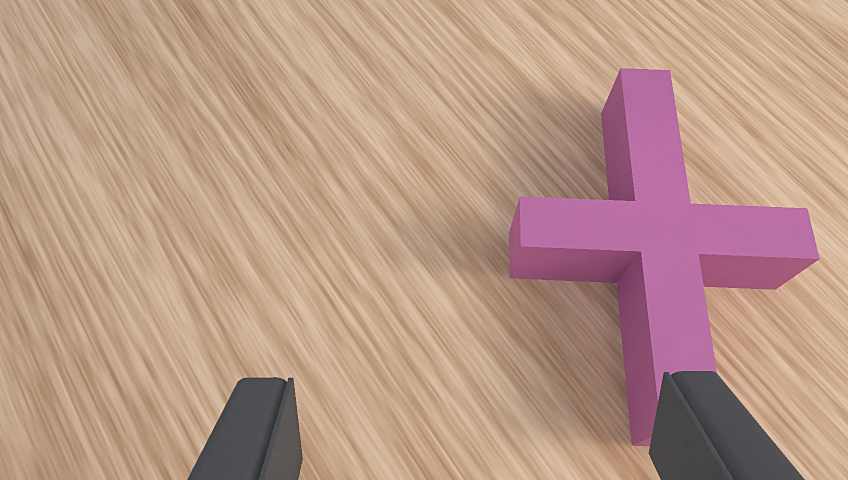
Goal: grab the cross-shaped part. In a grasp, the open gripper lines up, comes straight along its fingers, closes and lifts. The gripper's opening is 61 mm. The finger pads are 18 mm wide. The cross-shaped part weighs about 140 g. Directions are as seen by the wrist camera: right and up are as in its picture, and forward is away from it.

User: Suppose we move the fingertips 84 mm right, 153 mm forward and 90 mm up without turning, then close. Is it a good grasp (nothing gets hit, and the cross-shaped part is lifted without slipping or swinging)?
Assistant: Yes.
